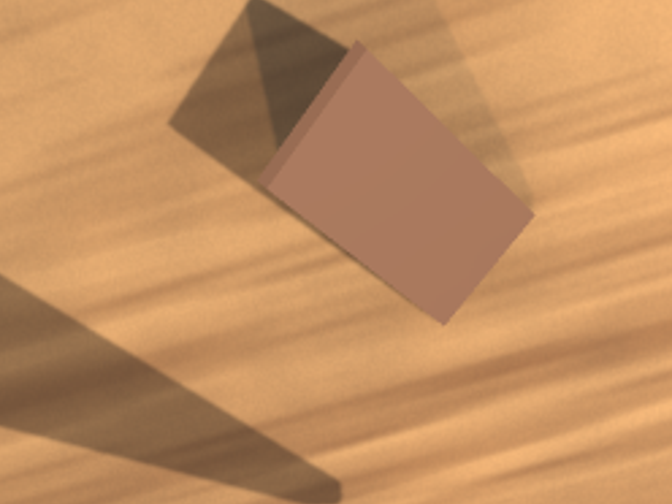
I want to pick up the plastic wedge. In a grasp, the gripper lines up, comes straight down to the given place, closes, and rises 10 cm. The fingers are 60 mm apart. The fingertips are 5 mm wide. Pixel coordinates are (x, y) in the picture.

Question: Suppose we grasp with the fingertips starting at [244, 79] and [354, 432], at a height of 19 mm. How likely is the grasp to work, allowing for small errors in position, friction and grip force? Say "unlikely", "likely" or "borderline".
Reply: unlikely
